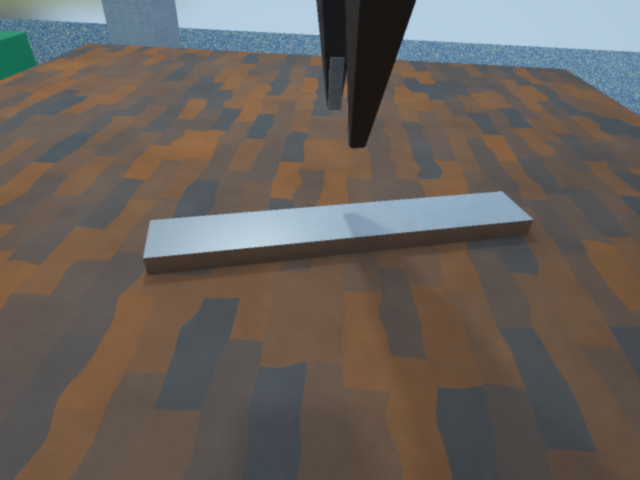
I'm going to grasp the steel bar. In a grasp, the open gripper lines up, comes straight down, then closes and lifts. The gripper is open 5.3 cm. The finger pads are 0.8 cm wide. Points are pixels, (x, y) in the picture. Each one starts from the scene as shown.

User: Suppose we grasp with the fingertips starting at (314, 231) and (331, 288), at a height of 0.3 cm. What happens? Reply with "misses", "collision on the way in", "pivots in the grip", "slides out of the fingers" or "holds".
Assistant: collision on the way in

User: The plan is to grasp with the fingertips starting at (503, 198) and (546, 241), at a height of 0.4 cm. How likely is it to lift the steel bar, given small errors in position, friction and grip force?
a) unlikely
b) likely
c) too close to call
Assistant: a

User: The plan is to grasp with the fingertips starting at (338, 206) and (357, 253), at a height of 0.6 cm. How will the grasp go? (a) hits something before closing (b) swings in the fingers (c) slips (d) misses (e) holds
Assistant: e
